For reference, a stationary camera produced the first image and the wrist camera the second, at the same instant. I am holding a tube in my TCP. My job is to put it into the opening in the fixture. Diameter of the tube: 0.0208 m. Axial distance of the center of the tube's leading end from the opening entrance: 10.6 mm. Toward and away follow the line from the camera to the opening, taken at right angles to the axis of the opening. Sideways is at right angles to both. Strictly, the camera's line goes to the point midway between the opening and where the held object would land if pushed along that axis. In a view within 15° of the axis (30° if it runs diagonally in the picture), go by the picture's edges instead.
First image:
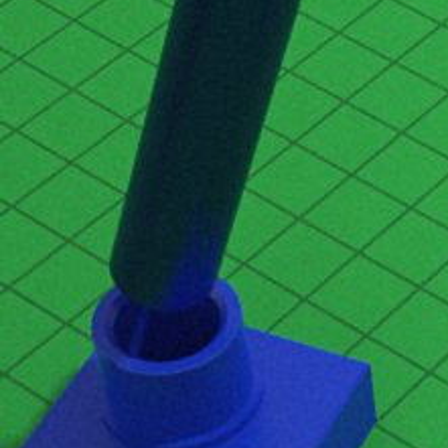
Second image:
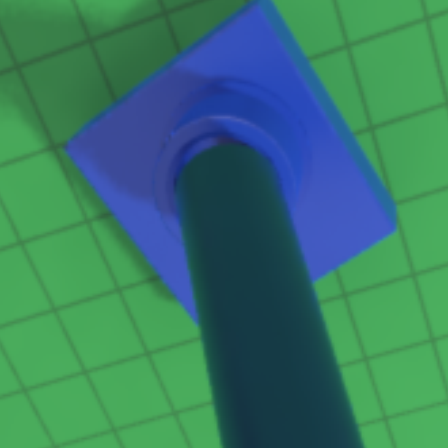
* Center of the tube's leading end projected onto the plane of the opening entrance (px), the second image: (234, 180)
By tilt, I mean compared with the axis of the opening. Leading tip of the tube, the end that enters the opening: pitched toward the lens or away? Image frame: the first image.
Away
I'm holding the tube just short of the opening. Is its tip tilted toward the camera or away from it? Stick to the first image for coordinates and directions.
Away from the camera.
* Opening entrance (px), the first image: (166, 318)
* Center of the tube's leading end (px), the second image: (228, 195)
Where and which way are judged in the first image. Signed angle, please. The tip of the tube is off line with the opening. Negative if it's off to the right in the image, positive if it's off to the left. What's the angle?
16°
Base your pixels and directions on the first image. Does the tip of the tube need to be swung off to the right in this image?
Yes.
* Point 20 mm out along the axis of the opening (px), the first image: (152, 249)
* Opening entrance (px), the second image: (224, 192)
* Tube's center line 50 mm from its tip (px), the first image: (210, 99)
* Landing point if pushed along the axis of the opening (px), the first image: (170, 305)
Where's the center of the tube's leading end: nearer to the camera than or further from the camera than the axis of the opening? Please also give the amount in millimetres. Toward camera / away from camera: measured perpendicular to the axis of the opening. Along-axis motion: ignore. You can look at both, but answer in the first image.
Further, 3.1 mm
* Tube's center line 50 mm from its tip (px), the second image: (266, 346)
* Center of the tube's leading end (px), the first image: (163, 269)
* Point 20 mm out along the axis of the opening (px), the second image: (211, 223)
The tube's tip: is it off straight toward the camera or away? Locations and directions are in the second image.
Toward, by 6°.
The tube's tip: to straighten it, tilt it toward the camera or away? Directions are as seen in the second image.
Away, by 6°.
